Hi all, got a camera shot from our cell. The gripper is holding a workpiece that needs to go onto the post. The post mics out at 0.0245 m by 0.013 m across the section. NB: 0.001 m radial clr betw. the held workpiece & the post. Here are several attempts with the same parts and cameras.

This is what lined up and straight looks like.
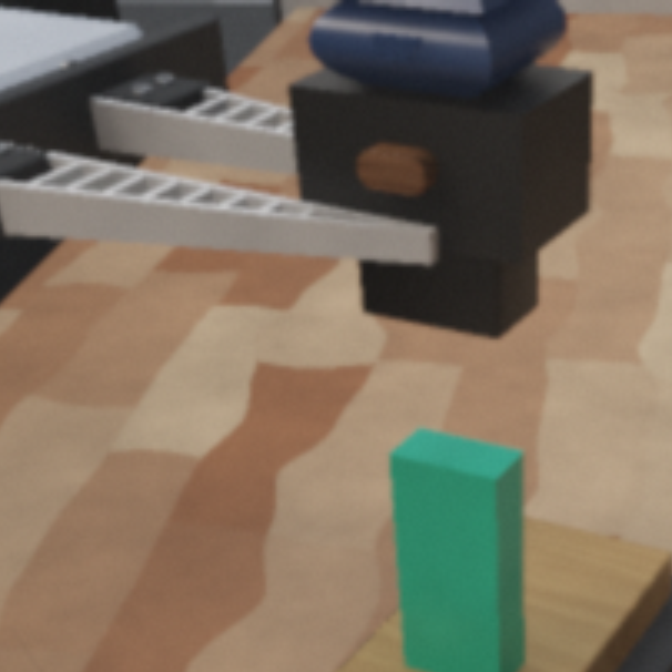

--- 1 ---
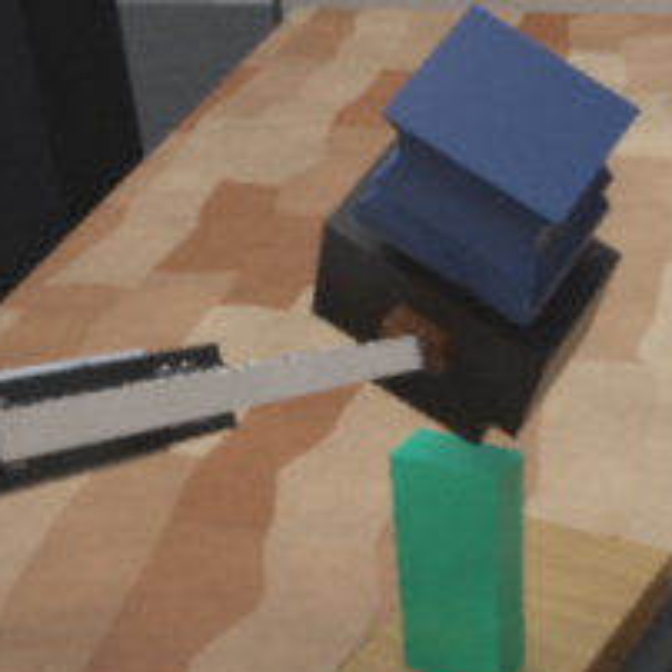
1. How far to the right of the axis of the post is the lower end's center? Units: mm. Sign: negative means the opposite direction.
-4
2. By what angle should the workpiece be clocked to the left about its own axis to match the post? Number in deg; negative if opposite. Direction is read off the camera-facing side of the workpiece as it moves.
1
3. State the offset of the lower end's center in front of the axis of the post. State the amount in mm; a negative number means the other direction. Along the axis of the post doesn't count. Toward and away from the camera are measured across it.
-2
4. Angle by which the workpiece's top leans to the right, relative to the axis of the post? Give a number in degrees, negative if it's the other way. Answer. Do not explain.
12
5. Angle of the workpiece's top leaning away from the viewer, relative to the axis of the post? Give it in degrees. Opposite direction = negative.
-30
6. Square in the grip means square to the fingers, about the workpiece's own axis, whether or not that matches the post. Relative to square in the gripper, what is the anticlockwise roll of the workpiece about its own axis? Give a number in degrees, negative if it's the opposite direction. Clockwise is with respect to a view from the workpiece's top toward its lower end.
11
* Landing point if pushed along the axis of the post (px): (438, 448)

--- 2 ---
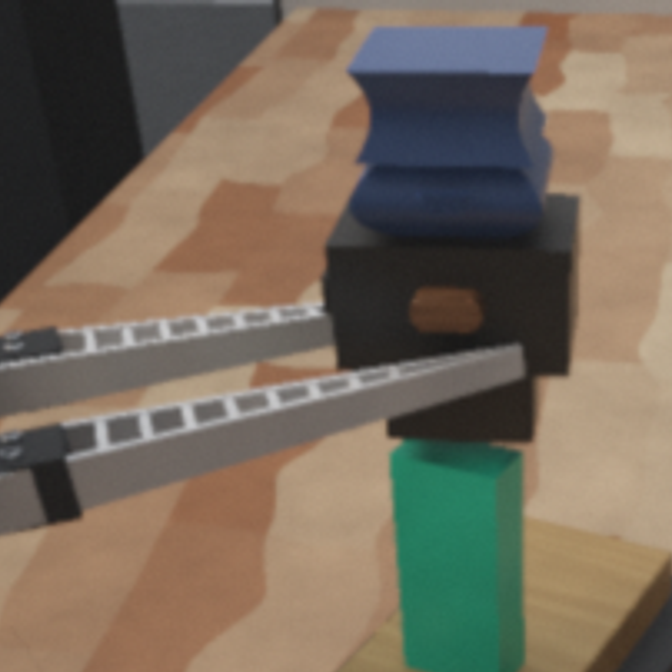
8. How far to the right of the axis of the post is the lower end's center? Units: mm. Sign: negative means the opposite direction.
2
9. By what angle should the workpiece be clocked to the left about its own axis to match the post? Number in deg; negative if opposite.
21
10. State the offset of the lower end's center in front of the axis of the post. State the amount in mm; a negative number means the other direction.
-3
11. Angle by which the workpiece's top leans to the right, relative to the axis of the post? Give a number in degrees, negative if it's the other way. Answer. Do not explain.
0
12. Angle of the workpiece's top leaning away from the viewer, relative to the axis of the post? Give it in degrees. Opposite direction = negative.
0
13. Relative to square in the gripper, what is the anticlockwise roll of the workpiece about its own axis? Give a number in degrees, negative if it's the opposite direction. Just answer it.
-22
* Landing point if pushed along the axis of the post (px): (465, 445)

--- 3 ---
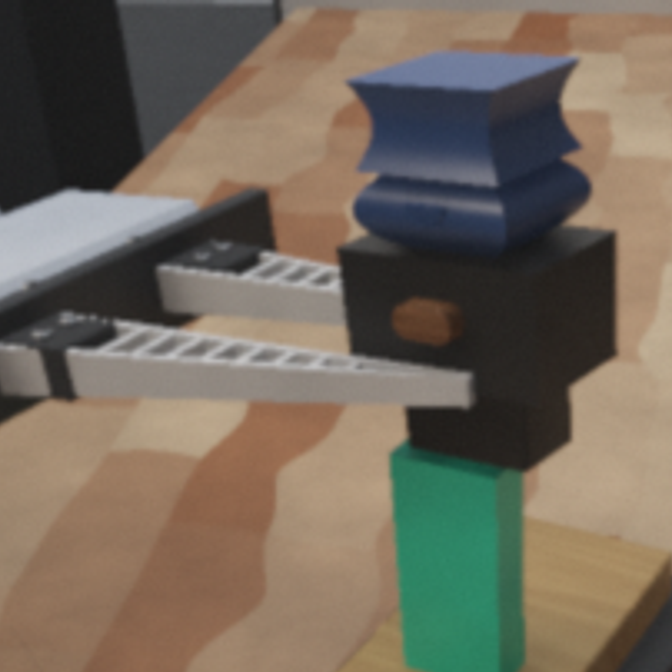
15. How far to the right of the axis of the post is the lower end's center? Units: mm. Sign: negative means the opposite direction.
7
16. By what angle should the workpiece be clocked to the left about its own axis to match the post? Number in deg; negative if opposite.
-7
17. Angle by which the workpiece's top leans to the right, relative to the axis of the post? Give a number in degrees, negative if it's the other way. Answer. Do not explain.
-3
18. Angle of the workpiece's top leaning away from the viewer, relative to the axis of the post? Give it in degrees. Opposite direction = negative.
5
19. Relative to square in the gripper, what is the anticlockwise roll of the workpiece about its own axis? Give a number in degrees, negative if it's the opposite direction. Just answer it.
-7
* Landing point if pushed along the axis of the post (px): (490, 451)

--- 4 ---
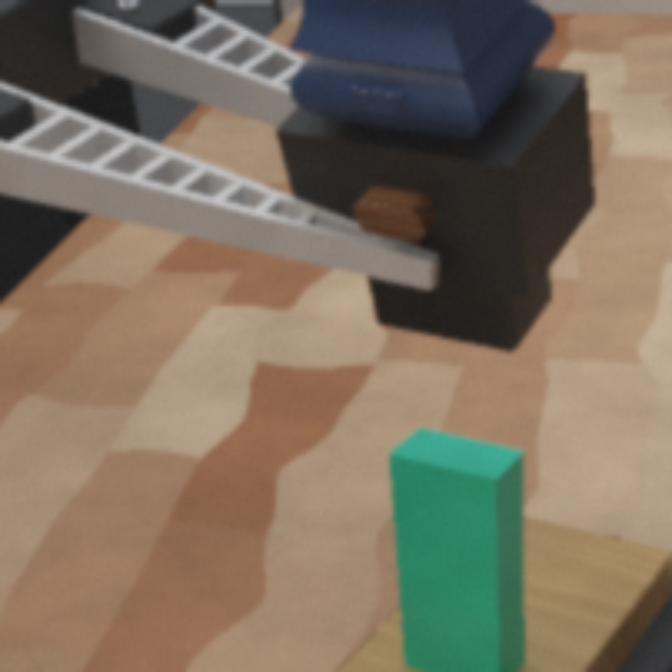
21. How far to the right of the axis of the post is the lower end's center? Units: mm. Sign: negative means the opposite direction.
3
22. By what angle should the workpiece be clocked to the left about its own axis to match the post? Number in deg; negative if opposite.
0
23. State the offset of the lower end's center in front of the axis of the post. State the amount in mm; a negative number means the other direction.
1
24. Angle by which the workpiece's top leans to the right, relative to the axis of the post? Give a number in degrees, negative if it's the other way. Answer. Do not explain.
-7
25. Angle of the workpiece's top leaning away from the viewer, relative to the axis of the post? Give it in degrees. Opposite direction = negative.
-13
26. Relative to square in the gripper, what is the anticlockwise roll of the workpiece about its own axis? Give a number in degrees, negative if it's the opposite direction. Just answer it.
1
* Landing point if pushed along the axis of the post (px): (469, 455)

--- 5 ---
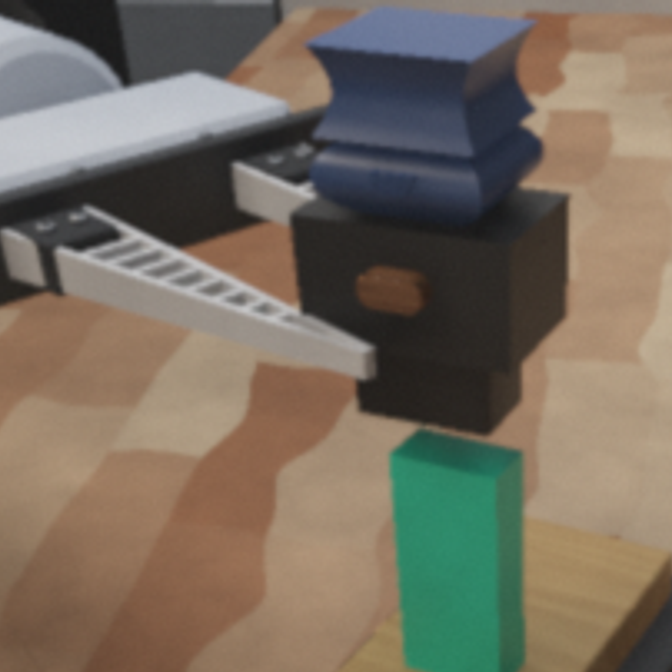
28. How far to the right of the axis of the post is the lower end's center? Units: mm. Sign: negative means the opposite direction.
-3
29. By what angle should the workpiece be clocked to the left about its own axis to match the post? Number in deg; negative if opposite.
3
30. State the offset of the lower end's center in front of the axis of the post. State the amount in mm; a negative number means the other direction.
-6
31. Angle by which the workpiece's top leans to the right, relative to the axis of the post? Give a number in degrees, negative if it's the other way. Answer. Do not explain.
0
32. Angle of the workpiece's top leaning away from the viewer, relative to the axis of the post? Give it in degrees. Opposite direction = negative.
0
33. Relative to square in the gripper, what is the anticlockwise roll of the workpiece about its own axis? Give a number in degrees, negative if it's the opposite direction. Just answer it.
23
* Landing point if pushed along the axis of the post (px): (441, 438)

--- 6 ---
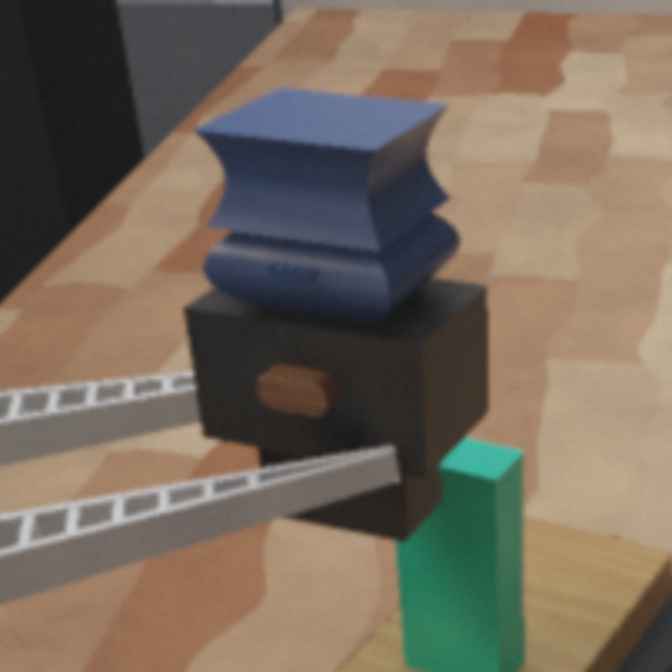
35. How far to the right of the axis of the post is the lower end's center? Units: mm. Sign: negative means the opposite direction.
-21
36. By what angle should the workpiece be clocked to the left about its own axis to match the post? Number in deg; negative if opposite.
5
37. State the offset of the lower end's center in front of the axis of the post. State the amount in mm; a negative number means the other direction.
23
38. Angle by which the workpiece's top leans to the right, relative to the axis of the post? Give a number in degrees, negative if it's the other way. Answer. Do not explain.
1
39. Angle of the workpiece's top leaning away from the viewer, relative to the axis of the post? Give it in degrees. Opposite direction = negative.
2
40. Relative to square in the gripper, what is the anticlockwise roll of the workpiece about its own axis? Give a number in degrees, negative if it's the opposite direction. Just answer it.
-32
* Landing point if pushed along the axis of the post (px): (355, 515)
